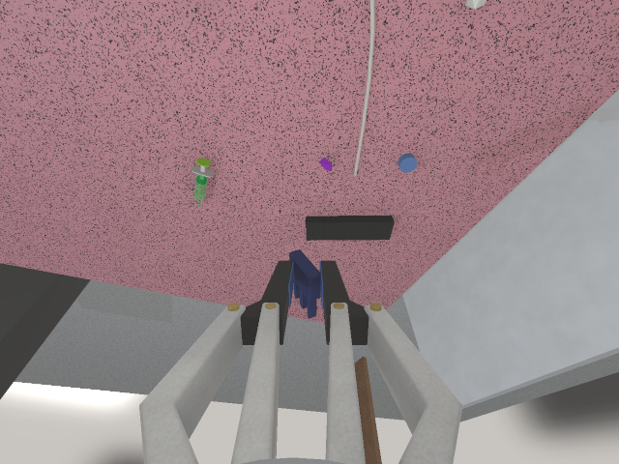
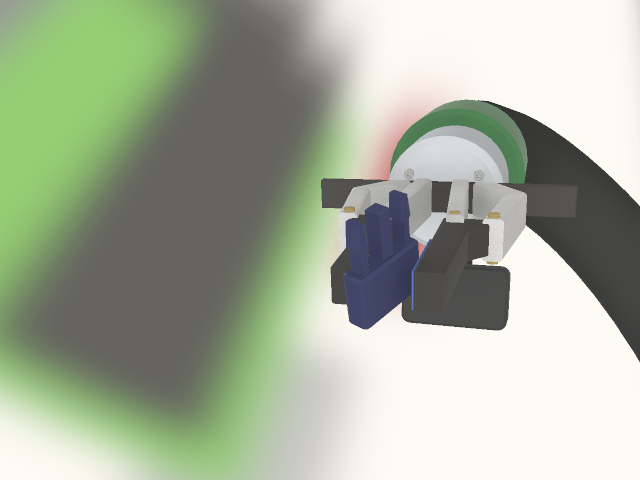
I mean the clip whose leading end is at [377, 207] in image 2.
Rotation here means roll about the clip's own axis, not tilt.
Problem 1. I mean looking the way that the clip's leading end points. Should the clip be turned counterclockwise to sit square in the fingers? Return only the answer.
no
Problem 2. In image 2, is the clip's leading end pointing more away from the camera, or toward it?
toward
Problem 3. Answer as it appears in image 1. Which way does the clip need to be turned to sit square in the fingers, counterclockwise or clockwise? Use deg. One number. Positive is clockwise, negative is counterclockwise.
27.6
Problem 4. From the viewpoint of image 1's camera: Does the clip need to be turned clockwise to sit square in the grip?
yes
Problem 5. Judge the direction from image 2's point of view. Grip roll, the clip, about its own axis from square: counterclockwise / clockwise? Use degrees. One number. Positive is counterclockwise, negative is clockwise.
-27.6
